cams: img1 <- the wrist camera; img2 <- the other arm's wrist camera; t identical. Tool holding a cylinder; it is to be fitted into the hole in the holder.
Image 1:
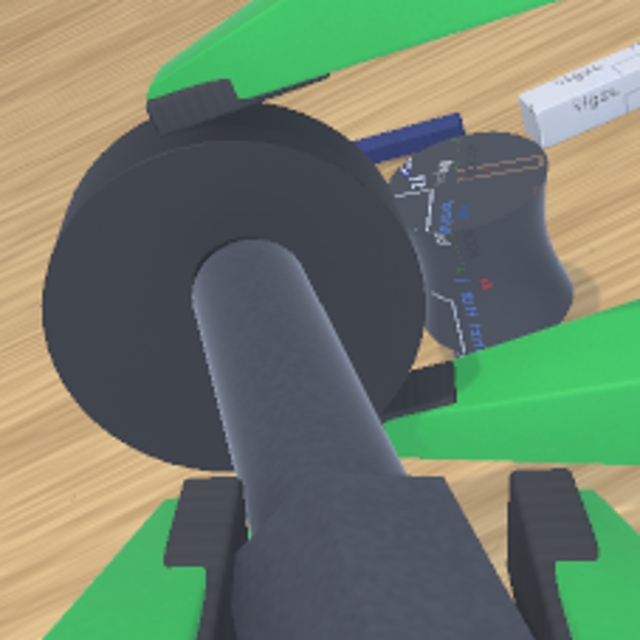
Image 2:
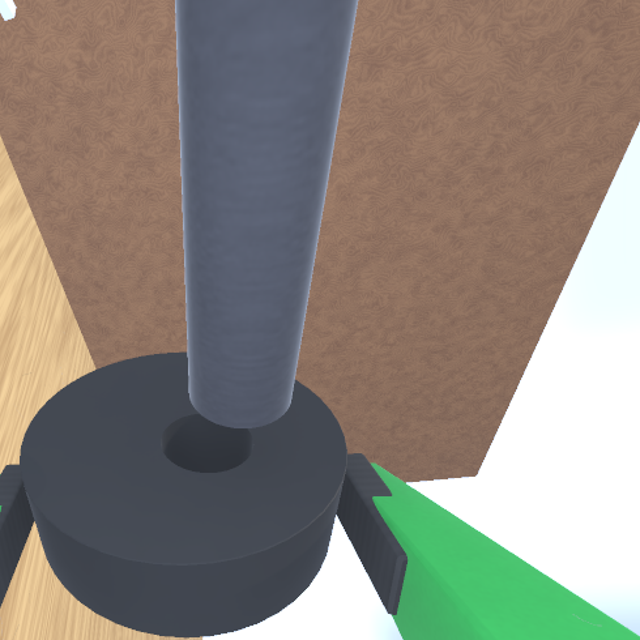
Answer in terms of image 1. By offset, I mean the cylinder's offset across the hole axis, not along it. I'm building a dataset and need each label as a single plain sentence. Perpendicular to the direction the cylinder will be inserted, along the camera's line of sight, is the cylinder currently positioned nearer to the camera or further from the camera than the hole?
It is positioned nearer to the camera.

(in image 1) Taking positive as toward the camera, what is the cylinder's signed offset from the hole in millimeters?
+5.5 mm

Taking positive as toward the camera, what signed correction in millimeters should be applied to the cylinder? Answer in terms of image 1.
-5.5 mm

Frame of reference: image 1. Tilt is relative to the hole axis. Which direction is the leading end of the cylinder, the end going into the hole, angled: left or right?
left

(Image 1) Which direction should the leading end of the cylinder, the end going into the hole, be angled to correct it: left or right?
right

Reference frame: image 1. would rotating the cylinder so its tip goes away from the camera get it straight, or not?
no

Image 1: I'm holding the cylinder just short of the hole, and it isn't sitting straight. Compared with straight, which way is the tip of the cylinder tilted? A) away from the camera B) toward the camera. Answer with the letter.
A

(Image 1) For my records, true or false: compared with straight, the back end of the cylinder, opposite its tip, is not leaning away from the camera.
True
